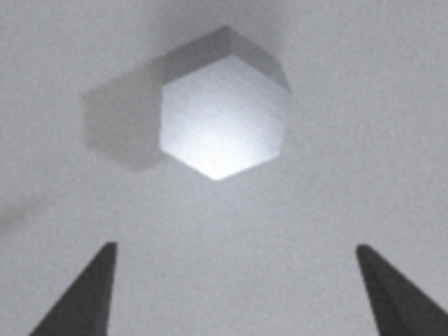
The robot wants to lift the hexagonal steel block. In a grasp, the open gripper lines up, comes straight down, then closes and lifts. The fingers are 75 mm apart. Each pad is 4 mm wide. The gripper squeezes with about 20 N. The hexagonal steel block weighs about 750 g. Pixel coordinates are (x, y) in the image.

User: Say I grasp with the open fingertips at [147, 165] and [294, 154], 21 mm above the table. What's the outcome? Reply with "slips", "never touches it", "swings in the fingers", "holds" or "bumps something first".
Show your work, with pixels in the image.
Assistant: Way in: clear.
The fingers overlap it by 15 mm from their tips.
They meet a corner or a slope.
That's too steep for friction to hold.
Answer: slips
